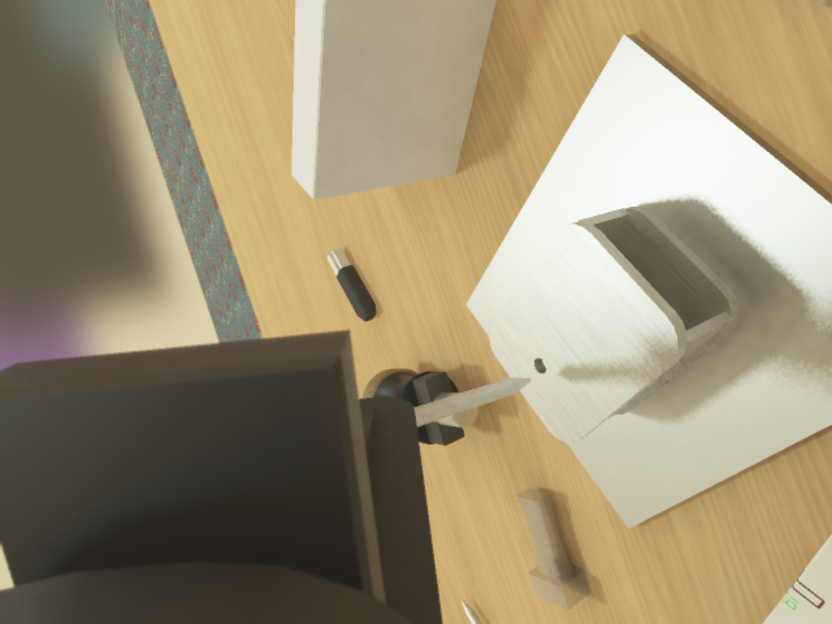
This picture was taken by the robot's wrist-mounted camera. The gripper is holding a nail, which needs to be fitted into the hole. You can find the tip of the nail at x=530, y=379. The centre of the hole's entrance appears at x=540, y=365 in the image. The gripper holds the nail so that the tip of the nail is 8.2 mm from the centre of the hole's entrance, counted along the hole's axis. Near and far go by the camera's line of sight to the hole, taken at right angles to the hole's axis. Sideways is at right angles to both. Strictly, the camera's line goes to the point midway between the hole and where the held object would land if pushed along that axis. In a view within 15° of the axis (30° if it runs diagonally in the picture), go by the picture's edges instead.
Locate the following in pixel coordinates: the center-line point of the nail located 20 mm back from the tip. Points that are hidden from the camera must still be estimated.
x=486, y=394
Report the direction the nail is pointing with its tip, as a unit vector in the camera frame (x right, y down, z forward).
[0.83, -0.16, 0.54]
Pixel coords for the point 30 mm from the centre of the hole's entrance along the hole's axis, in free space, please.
x=473, y=395
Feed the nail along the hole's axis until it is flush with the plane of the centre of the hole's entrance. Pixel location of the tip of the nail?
x=547, y=371
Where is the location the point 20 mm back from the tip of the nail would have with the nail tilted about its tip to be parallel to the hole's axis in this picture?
x=485, y=400
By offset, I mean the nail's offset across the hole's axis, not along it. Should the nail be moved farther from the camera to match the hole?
Yes
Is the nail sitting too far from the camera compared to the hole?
No
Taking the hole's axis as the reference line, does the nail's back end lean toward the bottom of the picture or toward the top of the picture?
up
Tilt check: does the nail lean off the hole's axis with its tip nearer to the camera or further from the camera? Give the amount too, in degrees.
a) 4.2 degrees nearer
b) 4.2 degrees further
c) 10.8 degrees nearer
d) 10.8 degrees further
b
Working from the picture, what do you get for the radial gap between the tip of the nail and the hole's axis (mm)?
3.6
